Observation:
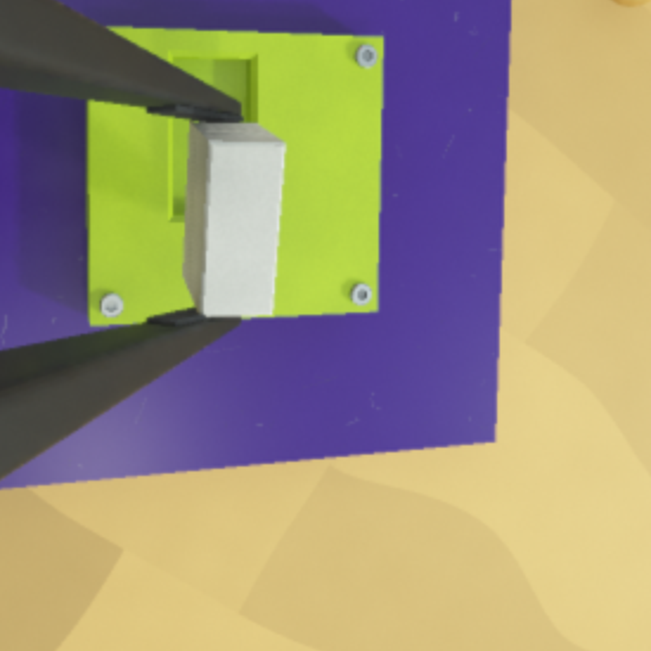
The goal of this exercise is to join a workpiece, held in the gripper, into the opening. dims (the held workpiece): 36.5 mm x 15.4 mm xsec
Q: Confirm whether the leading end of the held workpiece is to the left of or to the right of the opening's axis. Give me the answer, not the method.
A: left
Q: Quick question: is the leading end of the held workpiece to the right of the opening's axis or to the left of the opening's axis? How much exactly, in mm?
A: left, 6 mm
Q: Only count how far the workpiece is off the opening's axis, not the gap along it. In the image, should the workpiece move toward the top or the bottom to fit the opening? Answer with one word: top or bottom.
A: top
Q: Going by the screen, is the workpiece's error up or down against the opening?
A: The error is down on the screen.
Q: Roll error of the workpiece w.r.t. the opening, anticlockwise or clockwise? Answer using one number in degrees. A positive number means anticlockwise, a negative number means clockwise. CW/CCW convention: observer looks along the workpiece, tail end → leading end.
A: -1
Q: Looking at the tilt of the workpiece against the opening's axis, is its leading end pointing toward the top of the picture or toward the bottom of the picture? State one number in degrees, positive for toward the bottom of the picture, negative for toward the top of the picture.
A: -10
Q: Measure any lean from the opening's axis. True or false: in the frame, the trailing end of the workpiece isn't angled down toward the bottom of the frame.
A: False
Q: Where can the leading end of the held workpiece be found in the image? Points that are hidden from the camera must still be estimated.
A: [218, 199]
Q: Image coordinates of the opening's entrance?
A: [213, 137]
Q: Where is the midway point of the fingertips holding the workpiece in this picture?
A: [229, 213]
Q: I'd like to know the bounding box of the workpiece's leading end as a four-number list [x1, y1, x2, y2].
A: [184, 123, 252, 272]
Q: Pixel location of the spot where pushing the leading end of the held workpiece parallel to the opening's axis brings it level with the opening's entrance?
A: [192, 190]
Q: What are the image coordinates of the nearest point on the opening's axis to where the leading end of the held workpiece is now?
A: [241, 138]
